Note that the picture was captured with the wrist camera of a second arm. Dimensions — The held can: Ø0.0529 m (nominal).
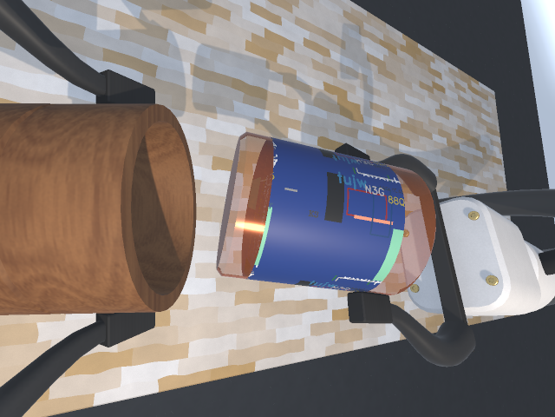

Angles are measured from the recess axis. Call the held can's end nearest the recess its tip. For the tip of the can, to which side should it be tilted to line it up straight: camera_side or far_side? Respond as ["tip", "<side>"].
["tip", "far_side"]

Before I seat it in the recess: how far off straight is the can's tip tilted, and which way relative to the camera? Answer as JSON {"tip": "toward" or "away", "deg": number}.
{"tip": "toward", "deg": 11}

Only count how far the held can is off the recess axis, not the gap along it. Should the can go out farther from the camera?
No

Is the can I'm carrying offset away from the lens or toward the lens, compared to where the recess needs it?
It's offset away from the lens.

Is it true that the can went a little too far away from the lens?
Yes

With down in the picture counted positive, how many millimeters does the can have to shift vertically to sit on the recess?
2 mm

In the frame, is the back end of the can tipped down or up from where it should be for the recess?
down

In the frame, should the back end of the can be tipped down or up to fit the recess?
up
